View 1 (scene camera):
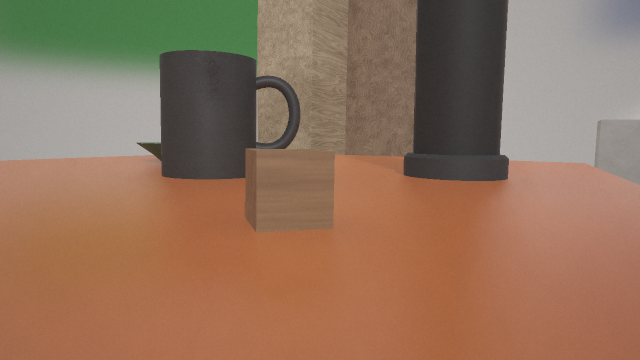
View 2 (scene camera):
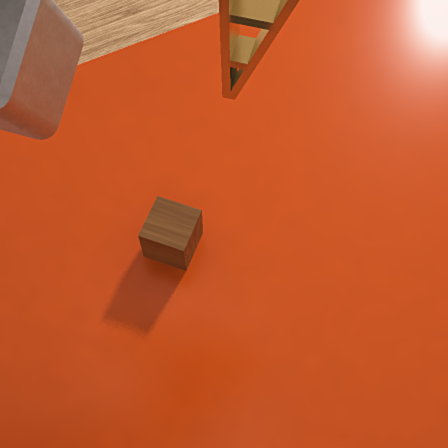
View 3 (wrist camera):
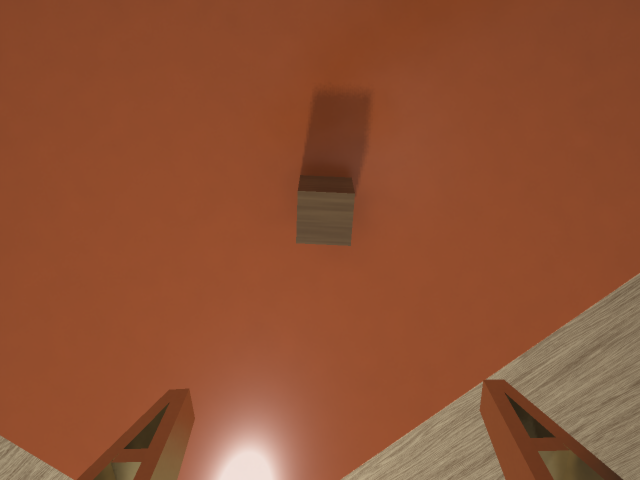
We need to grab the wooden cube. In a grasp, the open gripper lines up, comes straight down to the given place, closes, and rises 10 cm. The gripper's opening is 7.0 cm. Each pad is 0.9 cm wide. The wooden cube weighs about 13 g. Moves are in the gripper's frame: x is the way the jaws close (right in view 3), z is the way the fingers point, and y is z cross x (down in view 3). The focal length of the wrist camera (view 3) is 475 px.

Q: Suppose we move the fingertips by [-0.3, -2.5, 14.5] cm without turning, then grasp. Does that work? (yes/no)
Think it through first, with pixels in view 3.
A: Open fingertips: [251, 159] and [390, 153]
Their height above the table: 1.2 cm
Way in: clear.
Between the pads: nothing. They close 0.8 cm to the side of it.
Answer: no

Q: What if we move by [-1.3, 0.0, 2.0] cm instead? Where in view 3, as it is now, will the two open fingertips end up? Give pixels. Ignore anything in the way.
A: [165, 355] and [414, 347]

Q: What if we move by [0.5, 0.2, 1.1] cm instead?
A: [221, 380] and [485, 372]

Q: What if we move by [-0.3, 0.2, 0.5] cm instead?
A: [184, 396] and [462, 387]

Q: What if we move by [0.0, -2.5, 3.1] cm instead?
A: [207, 256] and [455, 247]

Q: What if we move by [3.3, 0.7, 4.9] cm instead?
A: [326, 313] and [532, 306]

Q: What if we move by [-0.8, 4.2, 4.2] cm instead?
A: [216, 412] and [410, 406]

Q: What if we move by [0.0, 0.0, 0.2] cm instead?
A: [194, 397] and [478, 389]
